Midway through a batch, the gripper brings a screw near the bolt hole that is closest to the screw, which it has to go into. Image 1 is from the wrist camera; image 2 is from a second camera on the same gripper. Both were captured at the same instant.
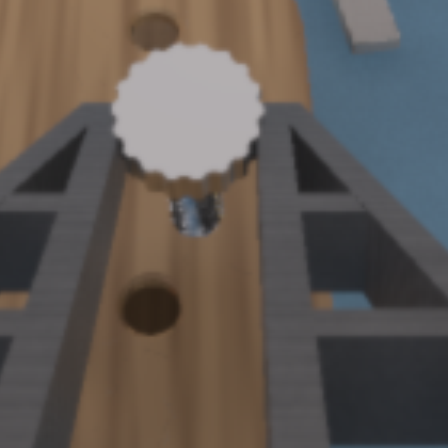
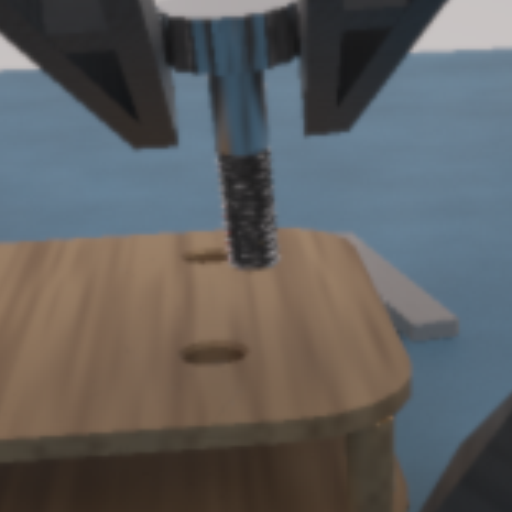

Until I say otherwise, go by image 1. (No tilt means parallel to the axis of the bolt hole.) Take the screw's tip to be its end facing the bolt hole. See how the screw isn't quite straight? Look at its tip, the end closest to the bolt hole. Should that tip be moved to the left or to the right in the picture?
Left
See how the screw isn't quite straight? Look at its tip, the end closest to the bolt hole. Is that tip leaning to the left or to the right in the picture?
Right
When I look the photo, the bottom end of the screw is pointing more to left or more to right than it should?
right
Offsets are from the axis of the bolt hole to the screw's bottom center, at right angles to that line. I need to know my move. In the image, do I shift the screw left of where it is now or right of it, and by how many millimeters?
Left of it, 5.4 mm
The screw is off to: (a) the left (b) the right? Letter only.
b
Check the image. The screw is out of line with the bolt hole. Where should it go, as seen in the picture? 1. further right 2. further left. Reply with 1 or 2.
2
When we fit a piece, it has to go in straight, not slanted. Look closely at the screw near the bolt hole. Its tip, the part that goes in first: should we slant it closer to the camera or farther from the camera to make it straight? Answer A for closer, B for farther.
A
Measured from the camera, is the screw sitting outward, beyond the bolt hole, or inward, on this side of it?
Outward
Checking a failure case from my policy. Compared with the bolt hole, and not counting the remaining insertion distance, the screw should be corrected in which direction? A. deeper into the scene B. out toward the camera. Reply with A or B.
B
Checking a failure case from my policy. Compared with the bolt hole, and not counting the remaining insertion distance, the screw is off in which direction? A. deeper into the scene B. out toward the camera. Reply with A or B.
A
